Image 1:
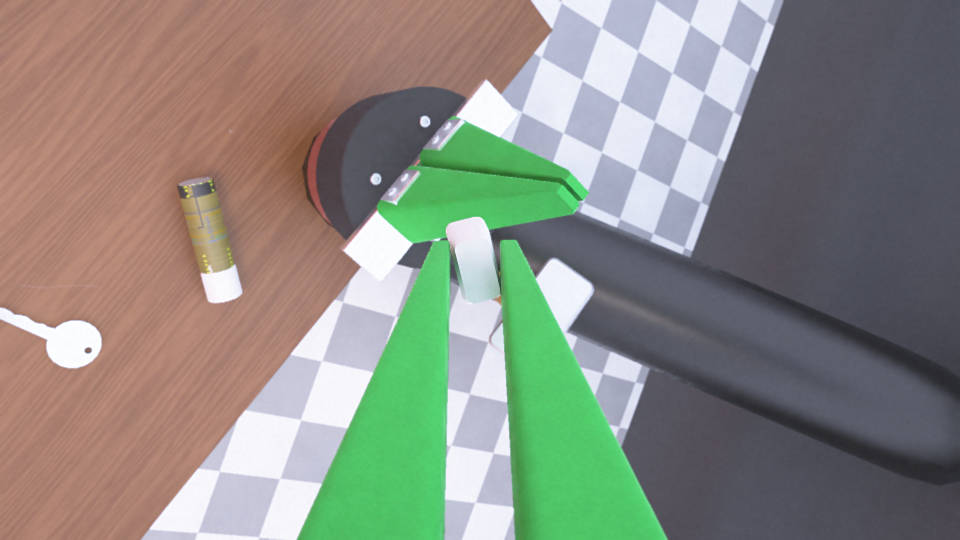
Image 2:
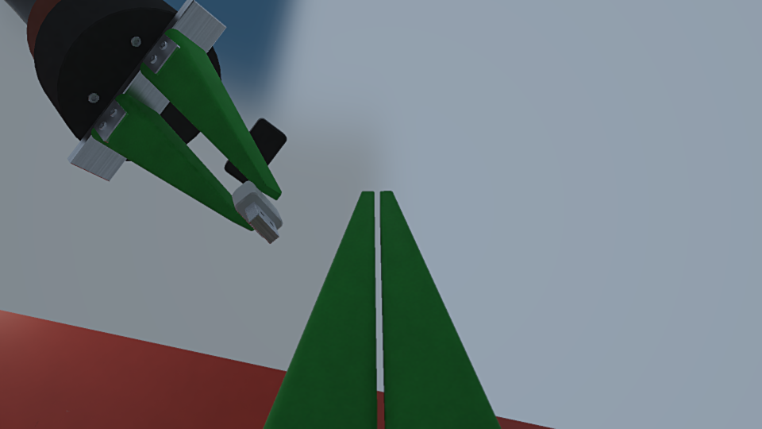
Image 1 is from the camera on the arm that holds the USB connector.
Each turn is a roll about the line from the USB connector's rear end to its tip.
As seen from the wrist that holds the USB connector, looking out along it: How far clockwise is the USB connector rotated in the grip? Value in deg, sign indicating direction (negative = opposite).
-13

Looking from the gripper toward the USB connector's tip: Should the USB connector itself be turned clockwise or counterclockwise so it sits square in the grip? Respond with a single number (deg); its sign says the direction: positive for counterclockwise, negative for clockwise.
-13

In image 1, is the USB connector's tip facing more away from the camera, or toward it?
away

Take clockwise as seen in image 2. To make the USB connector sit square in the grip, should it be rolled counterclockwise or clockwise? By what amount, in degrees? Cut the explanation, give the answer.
counterclockwise, 13°
